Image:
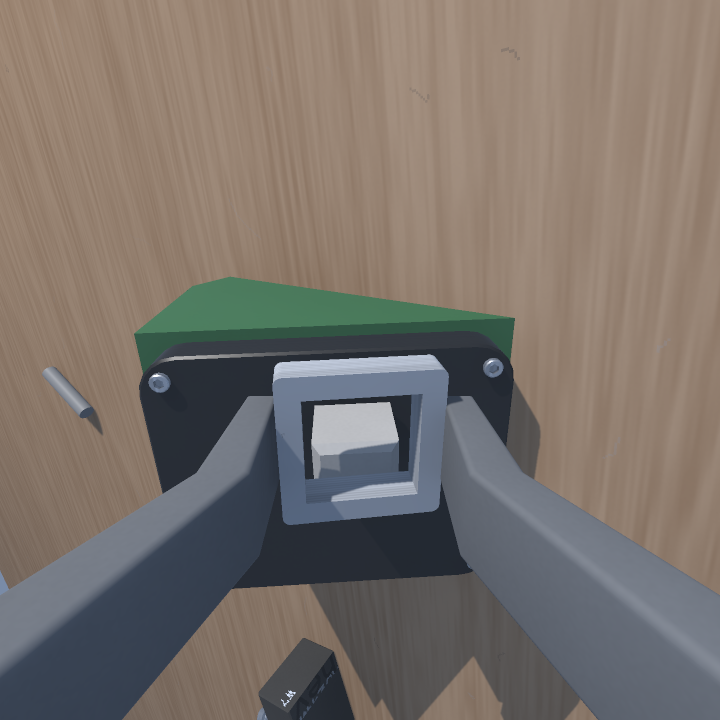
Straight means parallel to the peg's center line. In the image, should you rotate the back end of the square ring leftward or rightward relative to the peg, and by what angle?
Leftward, 5°
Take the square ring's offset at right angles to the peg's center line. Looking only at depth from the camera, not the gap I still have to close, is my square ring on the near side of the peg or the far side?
It's on the near side.
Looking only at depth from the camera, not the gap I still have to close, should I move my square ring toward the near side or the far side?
Toward the far side.
